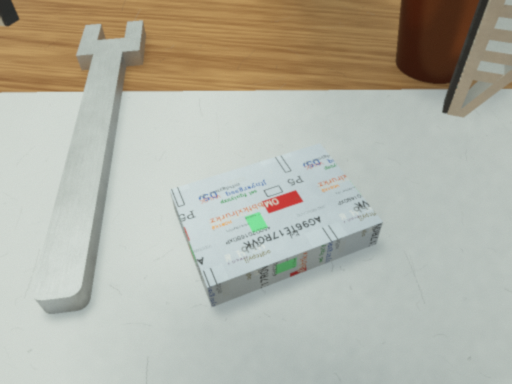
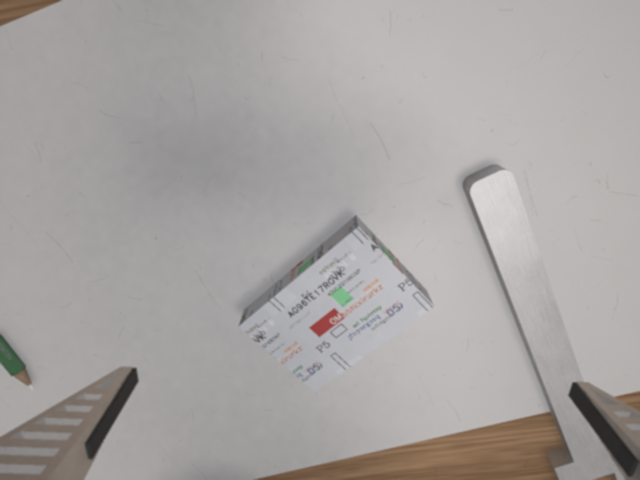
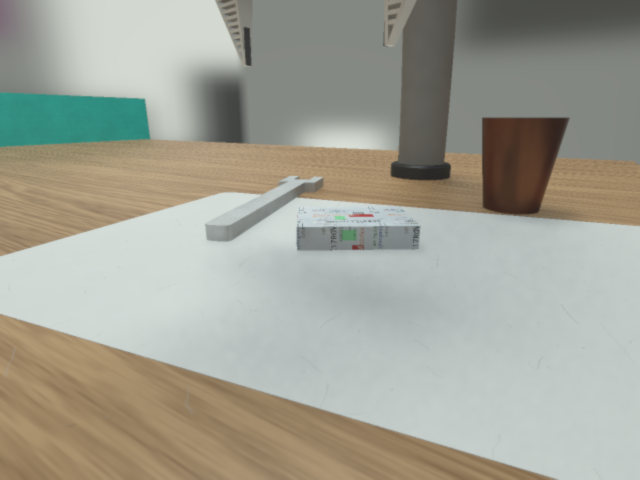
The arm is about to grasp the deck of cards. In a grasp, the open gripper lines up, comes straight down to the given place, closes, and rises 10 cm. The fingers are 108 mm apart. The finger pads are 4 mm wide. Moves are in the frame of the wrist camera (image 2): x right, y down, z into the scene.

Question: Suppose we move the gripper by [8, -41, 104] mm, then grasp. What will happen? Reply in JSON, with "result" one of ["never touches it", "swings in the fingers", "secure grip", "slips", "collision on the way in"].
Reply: {"result": "slips"}
